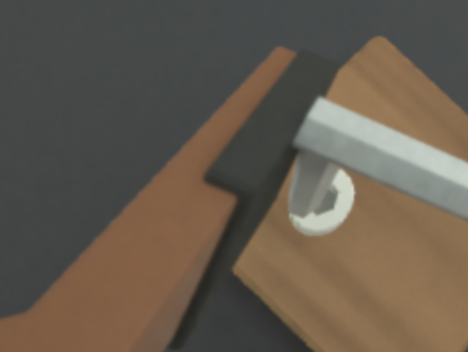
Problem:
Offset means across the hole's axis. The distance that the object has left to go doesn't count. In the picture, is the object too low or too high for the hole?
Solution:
It's too low in the picture.
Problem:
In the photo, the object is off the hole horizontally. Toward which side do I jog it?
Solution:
The right side
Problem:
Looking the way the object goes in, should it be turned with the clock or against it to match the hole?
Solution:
With it
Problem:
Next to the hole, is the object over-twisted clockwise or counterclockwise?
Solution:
counterclockwise
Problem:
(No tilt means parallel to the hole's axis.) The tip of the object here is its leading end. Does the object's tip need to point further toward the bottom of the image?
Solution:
Yes
